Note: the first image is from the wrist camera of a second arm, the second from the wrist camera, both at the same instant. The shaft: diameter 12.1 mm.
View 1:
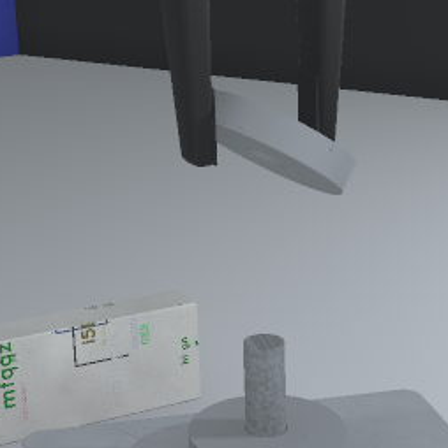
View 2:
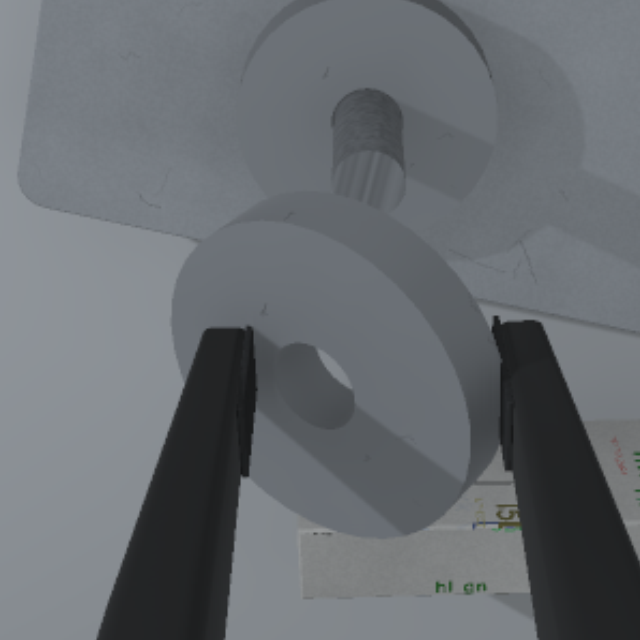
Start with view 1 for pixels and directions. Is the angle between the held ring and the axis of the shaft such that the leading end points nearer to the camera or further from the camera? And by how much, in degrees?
Nearer, 21°
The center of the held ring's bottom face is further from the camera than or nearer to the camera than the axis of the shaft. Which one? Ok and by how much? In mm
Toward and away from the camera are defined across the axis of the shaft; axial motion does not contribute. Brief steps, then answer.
View 1: leading end at x=266, y=158, shaft at x=263, y=341
View 2: leading end at x=354, y=351, shaft at x=369, y=185
Let g be the gap along the axis, d the offset away from view 1's camera, and s the offset to the right in view 1
s ≈ 2.4 mm
In view 1 it looks 51.0 mm out along the axis: 0.93 g + 0.38 d = 51.0
In view 2 it looks 21.8 mm out along the axis: 0.41 g + 0.81 d - 0.43 s = 21.8
Solving: g = 54.6 mm, d = 0.5 mm
Final answer: Further, 0.5 mm
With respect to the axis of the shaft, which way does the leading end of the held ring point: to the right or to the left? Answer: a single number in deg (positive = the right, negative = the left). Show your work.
Leading end at x=266, y=158
10 mm back along its center line: x=282, y=126
If it were straight, that would be at x=265, y=123
The difference has a component of 16.7 px to the right
At about 3.58 px/mm, that's 16.7 / 3.58 = 4.7 mm
Its back end leans asin(4.7 / 10) = 28° that way, so its leading end points to the left
Final answer: -28
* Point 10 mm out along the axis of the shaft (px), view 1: x=262, y=309
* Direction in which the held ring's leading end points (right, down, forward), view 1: [-0.45, 0.89, -0.09]
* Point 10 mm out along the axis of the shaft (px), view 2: x=369, y=211
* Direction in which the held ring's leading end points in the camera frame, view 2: [0.53, -0.48, 0.70]
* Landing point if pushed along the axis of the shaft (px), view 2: x=353, y=183
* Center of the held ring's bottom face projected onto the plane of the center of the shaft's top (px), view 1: x=271, y=340
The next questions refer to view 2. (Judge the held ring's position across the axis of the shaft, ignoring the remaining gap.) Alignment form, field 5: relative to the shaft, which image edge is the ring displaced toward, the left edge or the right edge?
Left edge
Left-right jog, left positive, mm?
-2.5 mm
